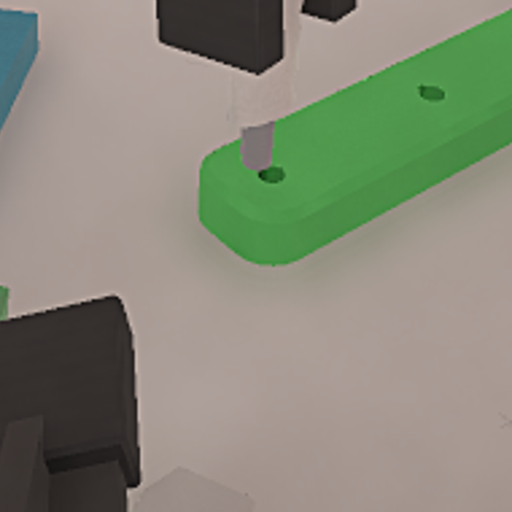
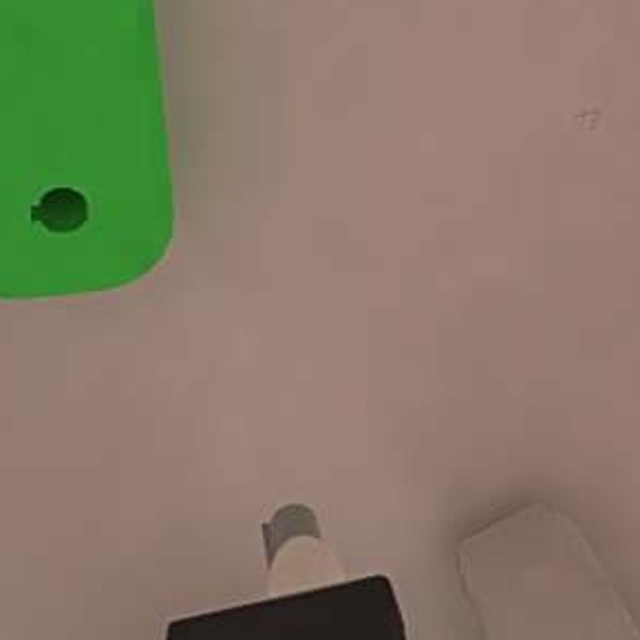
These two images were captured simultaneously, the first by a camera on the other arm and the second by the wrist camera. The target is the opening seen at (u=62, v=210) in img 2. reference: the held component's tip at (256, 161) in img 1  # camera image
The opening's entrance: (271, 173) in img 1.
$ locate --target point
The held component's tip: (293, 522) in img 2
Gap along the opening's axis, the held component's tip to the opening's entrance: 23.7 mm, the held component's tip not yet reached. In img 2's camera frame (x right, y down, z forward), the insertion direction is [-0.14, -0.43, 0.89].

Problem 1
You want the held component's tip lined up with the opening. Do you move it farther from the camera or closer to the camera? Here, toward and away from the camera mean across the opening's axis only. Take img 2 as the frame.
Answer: Closer

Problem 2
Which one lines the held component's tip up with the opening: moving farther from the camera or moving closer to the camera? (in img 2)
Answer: Closer

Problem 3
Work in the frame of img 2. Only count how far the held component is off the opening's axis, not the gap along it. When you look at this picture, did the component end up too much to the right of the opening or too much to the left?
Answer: right

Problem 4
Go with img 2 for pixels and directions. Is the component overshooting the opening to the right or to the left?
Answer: right

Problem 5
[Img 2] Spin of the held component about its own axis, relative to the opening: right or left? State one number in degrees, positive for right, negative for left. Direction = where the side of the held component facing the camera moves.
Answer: -4
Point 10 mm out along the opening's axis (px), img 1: (275, 126)
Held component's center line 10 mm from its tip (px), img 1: (261, 105)
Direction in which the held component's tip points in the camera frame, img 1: [0.02, 0.82, 0.58]
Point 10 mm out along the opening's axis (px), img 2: (63, 260)
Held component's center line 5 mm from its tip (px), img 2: (300, 558)
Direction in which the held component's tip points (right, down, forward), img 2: [-0.14, -0.44, 0.89]
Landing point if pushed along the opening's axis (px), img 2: (263, 381)
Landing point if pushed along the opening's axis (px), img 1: (246, 283)
